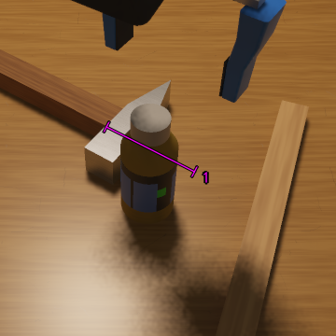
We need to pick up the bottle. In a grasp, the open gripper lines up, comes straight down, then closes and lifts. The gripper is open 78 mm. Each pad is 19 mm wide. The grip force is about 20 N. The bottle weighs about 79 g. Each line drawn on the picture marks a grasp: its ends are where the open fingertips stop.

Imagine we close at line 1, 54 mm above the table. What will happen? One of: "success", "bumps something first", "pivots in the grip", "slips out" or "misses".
success
